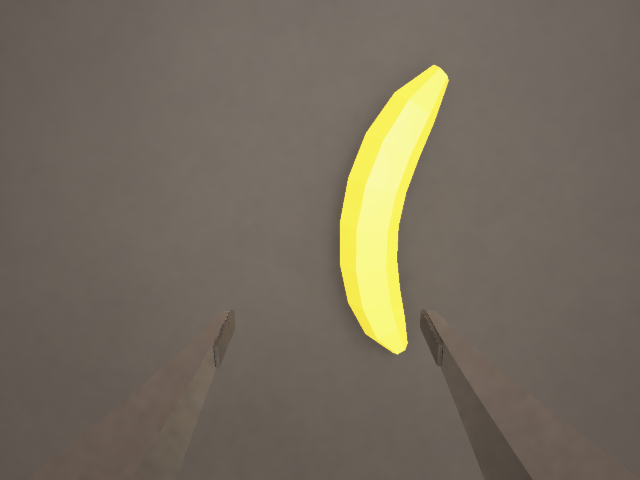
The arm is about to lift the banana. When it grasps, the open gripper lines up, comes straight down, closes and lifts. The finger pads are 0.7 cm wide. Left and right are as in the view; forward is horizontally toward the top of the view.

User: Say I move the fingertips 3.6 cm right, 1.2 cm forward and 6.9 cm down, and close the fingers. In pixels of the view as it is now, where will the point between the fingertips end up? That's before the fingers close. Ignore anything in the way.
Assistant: (398, 231)

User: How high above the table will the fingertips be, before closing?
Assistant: 1.1 cm

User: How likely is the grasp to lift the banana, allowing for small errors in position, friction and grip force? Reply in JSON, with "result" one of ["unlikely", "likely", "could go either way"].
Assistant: {"result": "could go either way"}

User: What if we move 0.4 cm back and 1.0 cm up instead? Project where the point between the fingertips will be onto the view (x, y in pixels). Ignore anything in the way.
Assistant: (327, 344)

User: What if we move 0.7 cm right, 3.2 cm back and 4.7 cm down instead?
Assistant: (341, 331)

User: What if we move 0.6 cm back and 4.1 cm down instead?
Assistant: (326, 286)

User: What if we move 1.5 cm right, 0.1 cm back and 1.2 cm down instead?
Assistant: (367, 305)

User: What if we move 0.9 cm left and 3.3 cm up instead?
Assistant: (295, 375)

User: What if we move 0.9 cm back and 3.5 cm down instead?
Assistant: (326, 299)

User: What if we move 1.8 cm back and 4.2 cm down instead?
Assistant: (326, 309)

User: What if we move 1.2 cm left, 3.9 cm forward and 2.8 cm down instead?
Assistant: (296, 194)
